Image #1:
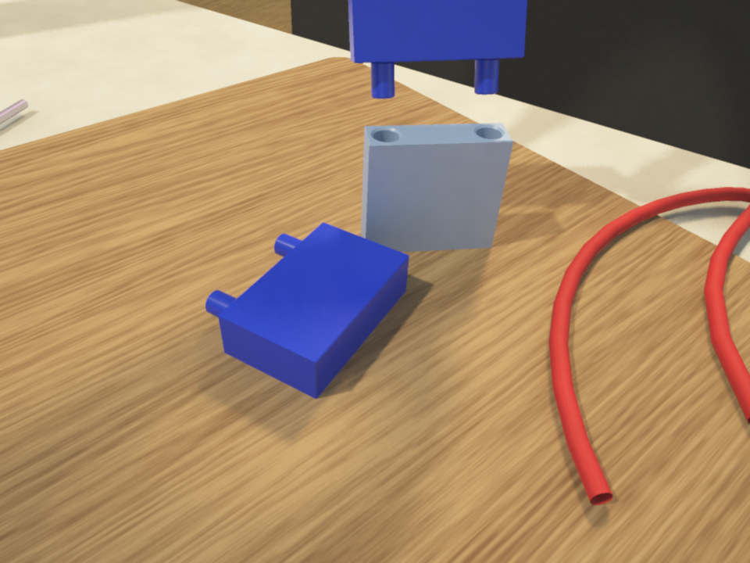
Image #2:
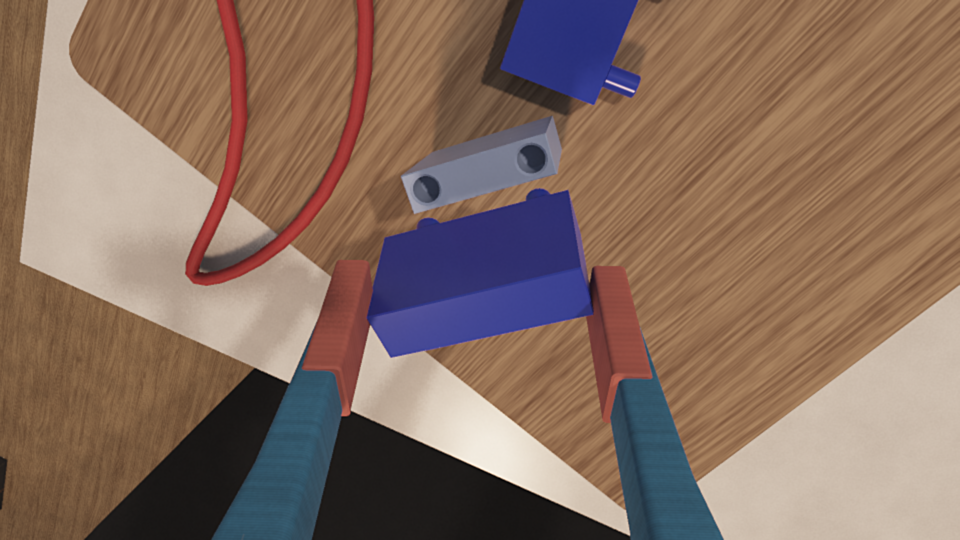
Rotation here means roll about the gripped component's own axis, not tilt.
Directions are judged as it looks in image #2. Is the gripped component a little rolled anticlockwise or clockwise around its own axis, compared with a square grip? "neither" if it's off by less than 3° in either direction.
anticlockwise
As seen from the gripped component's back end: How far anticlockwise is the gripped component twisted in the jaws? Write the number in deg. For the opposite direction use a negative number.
19
